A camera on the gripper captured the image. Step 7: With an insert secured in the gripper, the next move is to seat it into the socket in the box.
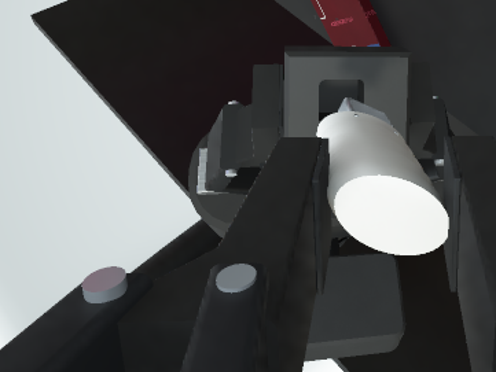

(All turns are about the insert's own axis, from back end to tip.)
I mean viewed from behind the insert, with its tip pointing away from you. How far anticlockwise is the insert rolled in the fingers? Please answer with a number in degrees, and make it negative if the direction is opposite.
-26.8

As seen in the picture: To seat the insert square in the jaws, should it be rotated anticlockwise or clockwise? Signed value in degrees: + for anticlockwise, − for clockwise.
26.8
